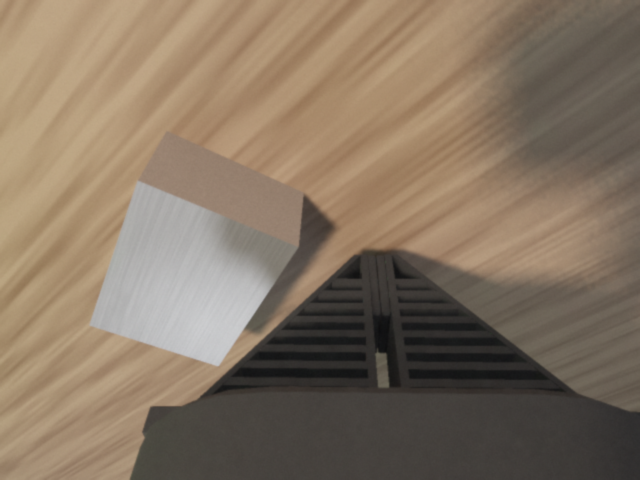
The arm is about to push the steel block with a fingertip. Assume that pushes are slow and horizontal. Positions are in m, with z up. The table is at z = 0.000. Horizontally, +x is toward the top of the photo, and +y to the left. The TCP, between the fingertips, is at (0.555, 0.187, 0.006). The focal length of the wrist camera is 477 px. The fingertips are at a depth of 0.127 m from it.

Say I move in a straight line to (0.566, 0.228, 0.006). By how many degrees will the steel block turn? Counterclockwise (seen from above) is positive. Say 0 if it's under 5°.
29

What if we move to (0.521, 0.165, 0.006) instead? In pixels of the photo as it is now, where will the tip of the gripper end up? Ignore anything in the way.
(437, 353)

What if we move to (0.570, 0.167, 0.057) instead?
(524, 427)

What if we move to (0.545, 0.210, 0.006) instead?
(289, 297)

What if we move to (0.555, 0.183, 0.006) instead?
(390, 275)

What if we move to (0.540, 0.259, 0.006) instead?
(122, 307)
